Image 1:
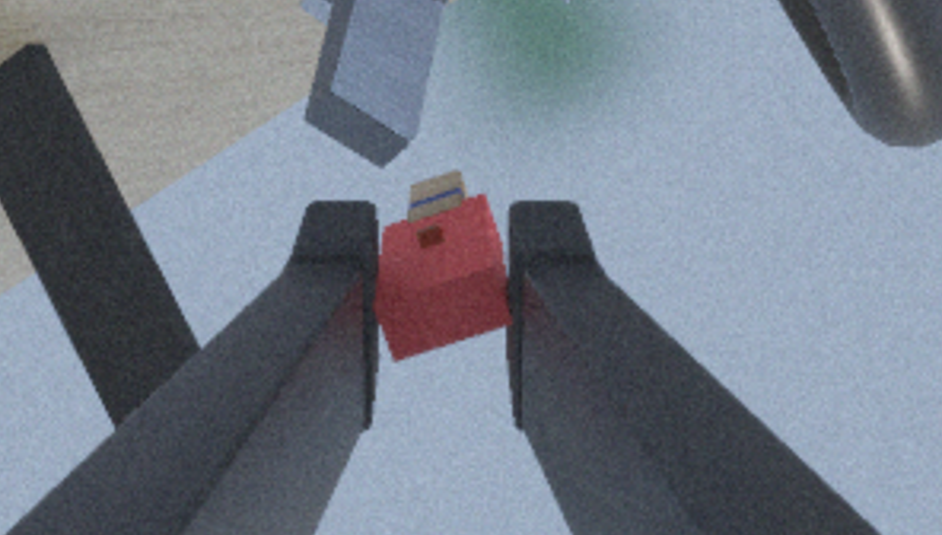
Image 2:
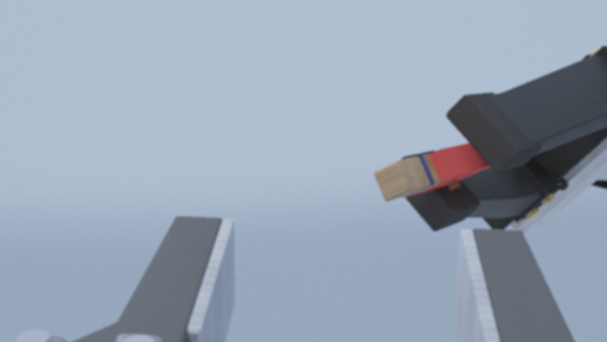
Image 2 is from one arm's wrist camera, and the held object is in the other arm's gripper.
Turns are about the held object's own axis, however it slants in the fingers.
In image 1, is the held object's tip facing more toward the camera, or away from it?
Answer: away

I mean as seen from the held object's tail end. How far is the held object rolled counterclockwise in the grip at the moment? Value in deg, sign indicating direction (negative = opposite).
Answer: +19

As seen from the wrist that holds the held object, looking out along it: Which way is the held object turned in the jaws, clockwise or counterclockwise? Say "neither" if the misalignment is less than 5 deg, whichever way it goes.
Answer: counterclockwise

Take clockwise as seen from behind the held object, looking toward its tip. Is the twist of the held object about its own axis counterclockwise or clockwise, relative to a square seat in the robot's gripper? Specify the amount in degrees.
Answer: 19 deg counterclockwise

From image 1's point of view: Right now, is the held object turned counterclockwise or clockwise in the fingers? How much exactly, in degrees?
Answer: 19 deg counterclockwise
